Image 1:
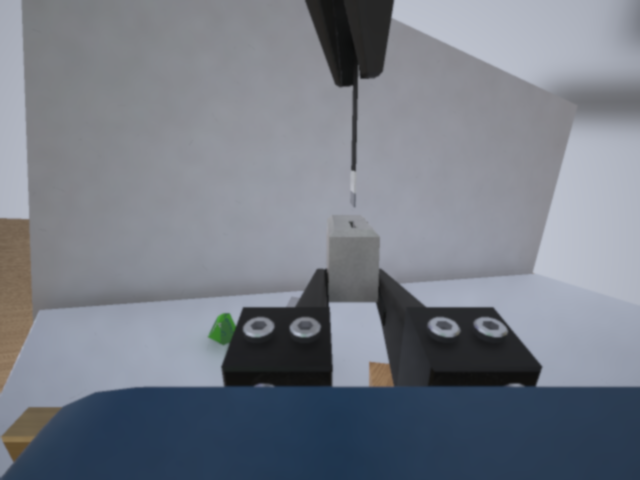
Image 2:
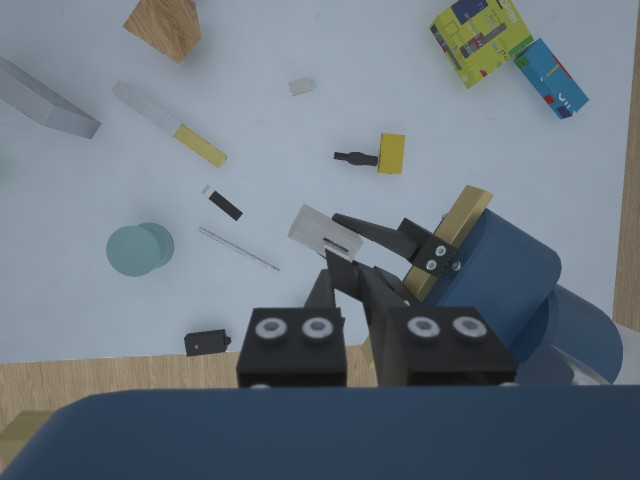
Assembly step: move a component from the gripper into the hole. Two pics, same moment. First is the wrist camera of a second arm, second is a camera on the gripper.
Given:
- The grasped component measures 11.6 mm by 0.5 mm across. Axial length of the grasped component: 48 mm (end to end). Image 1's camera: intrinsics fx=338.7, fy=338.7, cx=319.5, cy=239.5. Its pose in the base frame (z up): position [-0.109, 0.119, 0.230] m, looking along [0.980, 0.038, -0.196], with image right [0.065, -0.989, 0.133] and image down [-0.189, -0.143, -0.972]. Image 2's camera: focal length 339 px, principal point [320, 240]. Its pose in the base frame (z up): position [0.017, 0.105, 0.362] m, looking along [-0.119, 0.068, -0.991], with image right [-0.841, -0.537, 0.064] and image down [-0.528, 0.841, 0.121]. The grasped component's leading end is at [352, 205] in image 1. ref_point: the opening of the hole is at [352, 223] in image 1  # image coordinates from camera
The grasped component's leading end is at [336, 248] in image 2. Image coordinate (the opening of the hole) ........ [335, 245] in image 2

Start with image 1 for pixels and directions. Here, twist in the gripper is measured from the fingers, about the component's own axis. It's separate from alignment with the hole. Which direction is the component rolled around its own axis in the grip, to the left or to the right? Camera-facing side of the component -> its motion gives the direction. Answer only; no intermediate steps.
left
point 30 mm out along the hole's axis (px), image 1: [354, 119]
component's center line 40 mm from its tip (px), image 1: [355, 58]
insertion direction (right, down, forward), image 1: [0.00, 0.98, 0.22]
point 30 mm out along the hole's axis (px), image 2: [341, 267]
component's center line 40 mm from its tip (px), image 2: [345, 283]
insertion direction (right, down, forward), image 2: [-0.02, -0.24, 0.97]
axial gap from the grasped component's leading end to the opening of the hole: 5.7 mm
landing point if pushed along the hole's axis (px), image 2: [335, 244]
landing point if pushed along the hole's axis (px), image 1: [352, 223]
